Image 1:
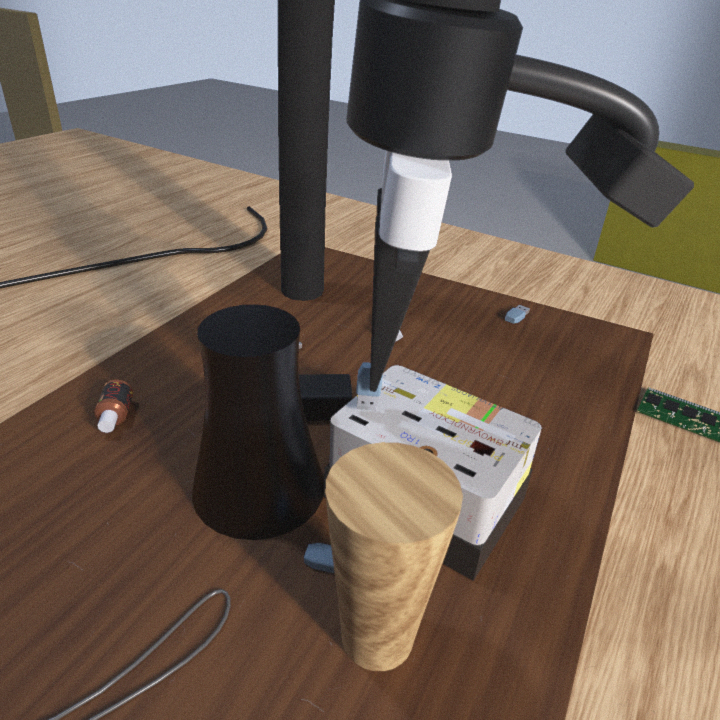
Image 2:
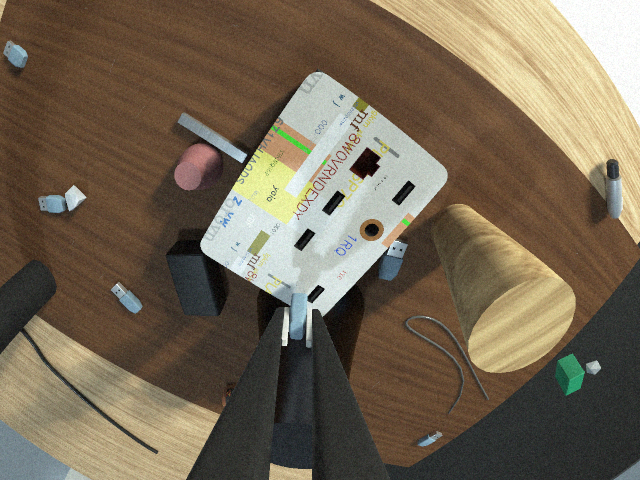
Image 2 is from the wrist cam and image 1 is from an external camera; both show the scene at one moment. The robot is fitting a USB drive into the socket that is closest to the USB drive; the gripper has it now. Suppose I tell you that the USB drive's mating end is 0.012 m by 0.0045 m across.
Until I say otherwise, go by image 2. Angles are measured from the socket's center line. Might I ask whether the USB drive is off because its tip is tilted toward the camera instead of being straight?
No
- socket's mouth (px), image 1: [358, 420]
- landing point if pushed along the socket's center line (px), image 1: [366, 412]
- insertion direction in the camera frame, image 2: [0.05, -0.46, 0.89]
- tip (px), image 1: [366, 407]
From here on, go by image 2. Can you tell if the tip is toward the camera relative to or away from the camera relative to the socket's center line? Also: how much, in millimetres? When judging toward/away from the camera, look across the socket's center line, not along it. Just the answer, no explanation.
toward, 4.0 mm
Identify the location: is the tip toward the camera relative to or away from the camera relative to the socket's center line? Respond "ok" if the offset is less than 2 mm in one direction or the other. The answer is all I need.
toward
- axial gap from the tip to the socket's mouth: 3.9 mm
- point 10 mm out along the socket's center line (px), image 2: [314, 305]
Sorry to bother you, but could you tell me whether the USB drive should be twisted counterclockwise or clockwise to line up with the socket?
Clockwise
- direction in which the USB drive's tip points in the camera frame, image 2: [0.02, -0.43, 0.90]
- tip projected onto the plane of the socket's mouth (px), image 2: [301, 286]
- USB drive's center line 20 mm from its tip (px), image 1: [369, 381]
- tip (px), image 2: [300, 290]
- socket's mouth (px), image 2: [314, 294]
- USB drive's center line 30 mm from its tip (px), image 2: [296, 328]
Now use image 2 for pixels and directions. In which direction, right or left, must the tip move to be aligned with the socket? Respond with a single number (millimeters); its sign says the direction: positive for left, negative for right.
-7.6
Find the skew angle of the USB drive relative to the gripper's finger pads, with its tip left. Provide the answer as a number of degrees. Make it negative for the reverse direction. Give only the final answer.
-2
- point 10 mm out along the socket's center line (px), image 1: [359, 407]
